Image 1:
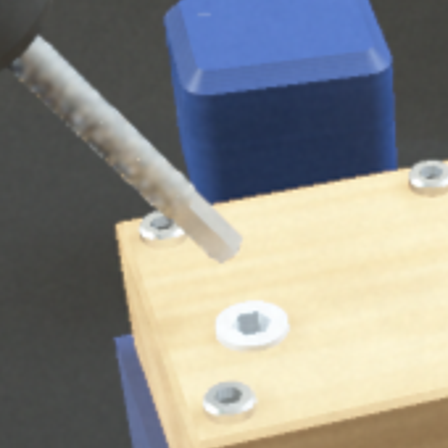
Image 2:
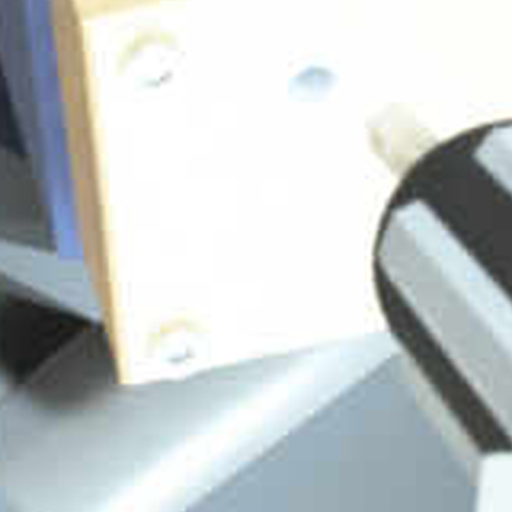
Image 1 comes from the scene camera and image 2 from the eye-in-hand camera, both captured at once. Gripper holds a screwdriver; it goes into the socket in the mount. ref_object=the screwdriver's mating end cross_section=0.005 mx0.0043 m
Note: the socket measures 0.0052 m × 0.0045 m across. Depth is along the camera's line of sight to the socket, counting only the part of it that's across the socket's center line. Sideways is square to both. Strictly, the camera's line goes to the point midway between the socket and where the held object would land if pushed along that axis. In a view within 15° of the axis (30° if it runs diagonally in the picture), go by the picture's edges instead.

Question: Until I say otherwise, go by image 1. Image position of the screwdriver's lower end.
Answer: (228, 249)

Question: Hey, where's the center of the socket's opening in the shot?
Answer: (251, 323)

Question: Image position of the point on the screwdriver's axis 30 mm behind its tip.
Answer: (69, 96)

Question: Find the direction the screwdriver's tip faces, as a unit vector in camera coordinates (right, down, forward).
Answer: [0.47, 0.49, 0.74]

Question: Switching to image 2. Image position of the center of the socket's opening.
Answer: (311, 85)

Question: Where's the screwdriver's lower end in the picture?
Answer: (390, 129)

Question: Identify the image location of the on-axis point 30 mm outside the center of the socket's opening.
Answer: (406, 330)

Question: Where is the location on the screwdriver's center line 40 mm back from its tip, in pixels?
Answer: (495, 240)

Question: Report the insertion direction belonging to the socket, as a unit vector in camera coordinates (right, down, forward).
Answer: [-0.17, -0.77, 0.61]

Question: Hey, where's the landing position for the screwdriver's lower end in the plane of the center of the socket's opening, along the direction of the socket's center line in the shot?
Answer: (364, 64)

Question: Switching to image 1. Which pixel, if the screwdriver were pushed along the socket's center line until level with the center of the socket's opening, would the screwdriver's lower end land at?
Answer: (234, 303)

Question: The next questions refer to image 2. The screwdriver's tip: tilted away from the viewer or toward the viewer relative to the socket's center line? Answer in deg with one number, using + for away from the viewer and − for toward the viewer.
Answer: 32

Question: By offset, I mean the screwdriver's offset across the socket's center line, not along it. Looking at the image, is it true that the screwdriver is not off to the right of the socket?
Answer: No

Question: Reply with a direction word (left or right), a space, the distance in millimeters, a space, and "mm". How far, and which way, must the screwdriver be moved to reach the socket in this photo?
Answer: left 4.8 mm

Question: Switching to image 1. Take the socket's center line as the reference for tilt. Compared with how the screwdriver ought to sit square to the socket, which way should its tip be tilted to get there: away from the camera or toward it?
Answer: Toward it
